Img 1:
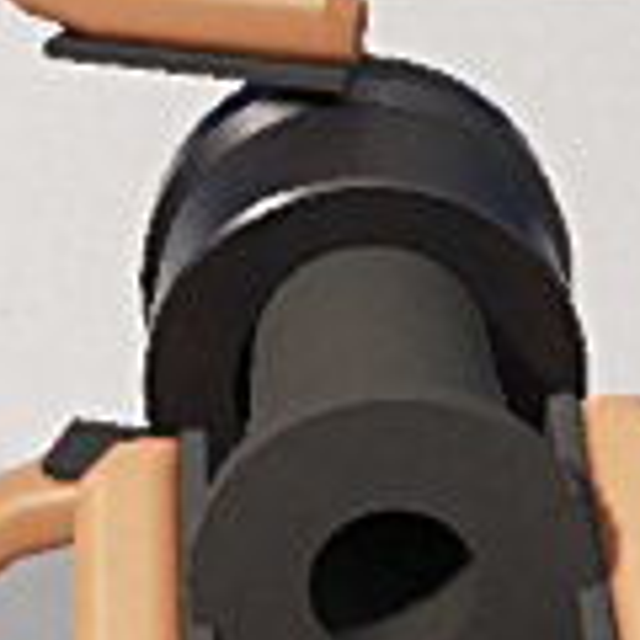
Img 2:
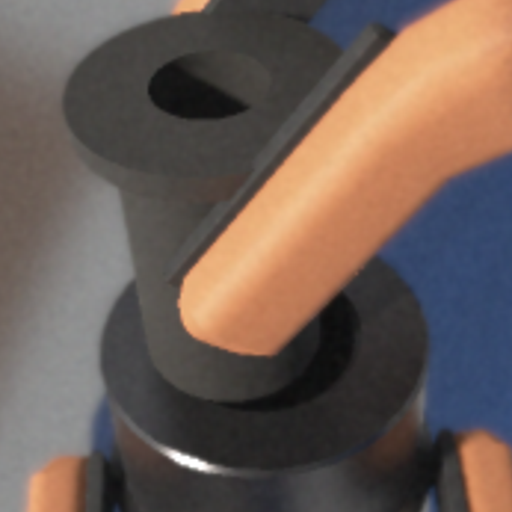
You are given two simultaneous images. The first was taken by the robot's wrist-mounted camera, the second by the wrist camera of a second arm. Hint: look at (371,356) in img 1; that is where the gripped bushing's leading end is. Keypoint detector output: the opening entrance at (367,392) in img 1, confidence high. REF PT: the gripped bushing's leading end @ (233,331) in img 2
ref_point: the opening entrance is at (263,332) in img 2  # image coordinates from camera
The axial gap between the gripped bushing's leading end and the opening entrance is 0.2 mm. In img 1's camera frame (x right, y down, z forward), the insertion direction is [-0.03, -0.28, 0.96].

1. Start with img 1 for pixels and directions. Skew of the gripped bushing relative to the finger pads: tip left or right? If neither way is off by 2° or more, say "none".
none

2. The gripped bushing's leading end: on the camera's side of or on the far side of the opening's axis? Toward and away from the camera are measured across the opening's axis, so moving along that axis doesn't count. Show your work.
Img 1: tip at (371,356), opening at (367,392)
Img 2: tip at (233,331), opening at (263,332)
Let g be the gap along the axis, d the offset away from img 1's camera, and s the offset to the right in img 1
s ≈ 0.5 mm
In img 1 it looks -2.1 mm out along the axis: 0.45 g + 0.89 d = -2.1
In img 2 it looks 0.2 mm out along the axis: 0.66 g + 0.11 d + 0.74 s = 0.2
Solving: g = 0.1 mm, d = -2.4 mm
Final answer: Camera's side
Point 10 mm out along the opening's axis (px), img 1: (374,472)
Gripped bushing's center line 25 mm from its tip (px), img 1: (393,584)
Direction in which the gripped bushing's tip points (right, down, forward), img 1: [-0.03, -0.28, 0.96]
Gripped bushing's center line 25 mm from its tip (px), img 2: (209,85)
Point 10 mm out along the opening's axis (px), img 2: (257,246)
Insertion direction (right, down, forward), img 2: [0.05, 0.73, 0.68]
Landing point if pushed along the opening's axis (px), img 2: (233,333)
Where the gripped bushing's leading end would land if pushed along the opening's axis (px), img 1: (371,355)
